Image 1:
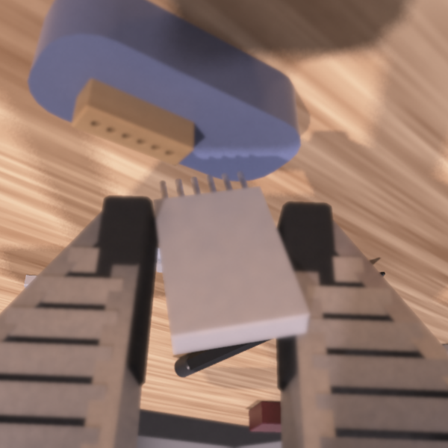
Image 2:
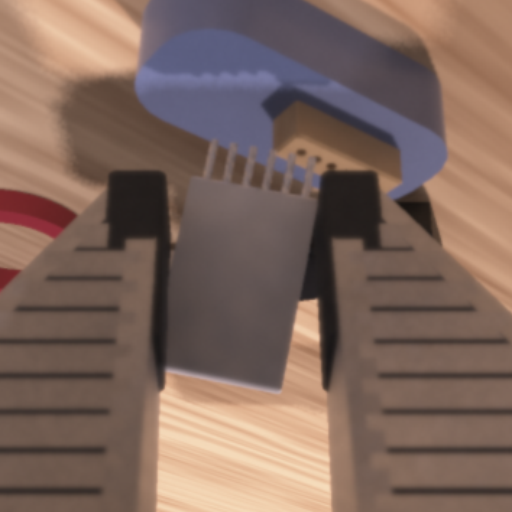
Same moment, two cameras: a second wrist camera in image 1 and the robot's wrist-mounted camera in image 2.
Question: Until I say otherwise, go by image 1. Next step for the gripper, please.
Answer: Tilt the grasped pin connector's tail end 8 degrees left and 20 degrees away from the camera, pivoting on its leading end. Twist it 34 degrees clockwise, as seen from its tail end. Move the grasped pin connector 10.9 mm left and 6.2 mm towards the camera. Then guide it straight in.
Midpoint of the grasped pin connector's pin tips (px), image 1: (201, 178)
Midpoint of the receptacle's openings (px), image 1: (134, 139)
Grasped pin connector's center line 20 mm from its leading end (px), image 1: (225, 270)
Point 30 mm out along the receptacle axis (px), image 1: (113, 337)
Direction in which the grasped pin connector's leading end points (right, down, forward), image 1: [-0.17, -0.59, 0.79]
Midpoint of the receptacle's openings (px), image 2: (338, 170)
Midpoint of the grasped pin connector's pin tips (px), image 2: (263, 149)
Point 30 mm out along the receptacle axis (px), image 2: (343, 372)
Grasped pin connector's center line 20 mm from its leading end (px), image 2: (232, 299)
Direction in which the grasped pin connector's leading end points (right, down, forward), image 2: [0.20, -0.96, 0.20]
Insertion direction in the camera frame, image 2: [0.04, -0.86, 0.51]
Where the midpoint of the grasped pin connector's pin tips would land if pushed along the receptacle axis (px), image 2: (263, 135)
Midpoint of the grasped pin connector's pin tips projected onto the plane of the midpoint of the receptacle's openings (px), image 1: (201, 166)
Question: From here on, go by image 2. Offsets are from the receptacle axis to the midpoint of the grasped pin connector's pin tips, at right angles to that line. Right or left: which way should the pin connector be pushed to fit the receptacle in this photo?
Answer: It should be pushed to the right.
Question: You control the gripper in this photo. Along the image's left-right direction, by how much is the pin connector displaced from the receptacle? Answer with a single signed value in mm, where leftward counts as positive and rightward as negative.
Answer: +9.8 mm
